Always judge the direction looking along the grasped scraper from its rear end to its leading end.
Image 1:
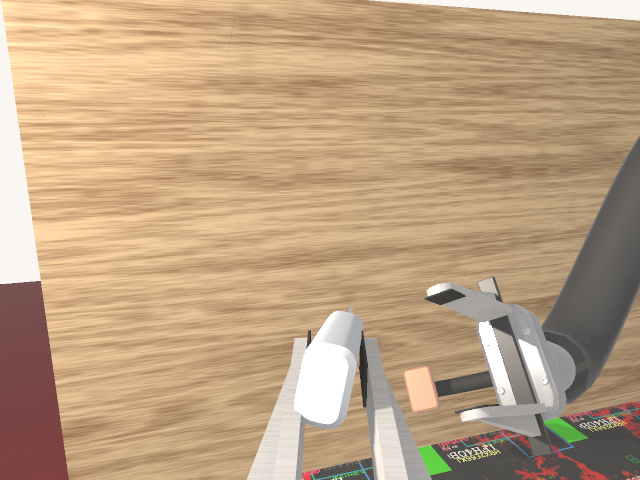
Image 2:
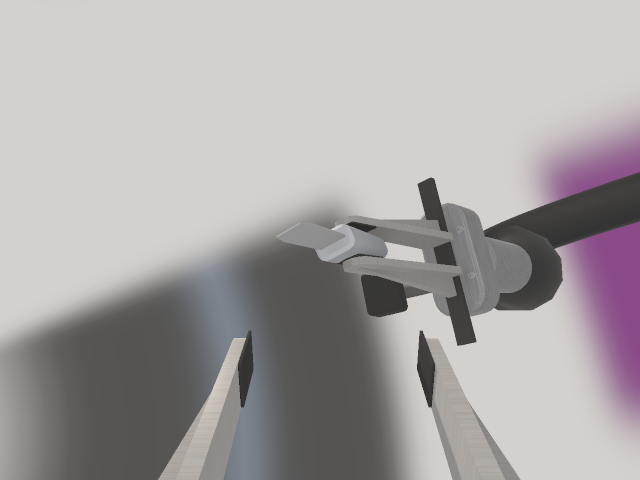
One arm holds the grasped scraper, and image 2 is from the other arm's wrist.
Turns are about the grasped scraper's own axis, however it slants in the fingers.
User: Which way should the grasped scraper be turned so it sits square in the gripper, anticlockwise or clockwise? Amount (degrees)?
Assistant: Anticlockwise, 12°
